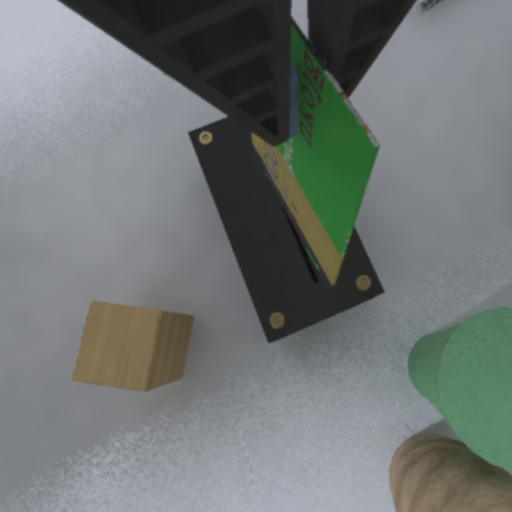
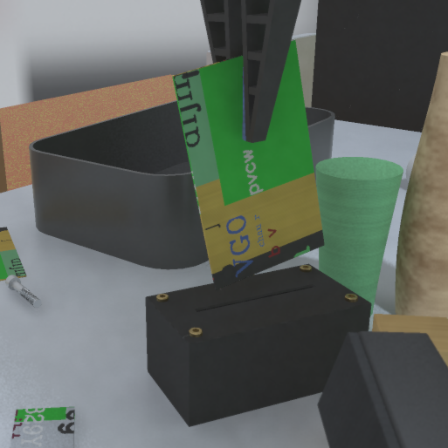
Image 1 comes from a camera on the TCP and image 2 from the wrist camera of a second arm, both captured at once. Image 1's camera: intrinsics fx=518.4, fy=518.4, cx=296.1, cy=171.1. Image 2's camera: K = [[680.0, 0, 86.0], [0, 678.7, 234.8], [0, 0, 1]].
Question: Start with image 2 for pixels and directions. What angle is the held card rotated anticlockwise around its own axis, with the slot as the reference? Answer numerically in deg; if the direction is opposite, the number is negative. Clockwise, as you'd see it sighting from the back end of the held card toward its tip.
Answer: +5
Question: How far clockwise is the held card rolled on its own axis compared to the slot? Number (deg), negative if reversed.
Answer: -5
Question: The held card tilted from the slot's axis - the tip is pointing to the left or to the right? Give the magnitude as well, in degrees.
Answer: 11 degrees right
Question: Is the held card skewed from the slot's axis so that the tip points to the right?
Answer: Yes
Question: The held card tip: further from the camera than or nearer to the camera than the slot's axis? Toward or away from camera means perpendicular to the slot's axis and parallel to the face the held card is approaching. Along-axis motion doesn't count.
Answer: Further
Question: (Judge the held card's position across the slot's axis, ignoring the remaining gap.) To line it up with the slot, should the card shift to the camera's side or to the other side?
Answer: the camera's side
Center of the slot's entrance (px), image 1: [285, 209]
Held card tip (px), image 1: [290, 218]
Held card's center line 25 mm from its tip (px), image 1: [291, 183]
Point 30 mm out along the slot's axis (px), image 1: [281, 186]
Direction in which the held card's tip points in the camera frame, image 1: [-0.03, 0.47, 0.88]
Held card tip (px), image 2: [271, 267]
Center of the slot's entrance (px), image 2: [256, 297]
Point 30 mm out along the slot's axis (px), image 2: [259, 230]
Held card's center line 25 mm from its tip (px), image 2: [261, 210]
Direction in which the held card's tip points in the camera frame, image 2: [0.24, 0.92, 0.31]
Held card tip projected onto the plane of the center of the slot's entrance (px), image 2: [269, 295]
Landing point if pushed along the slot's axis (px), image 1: [291, 226]
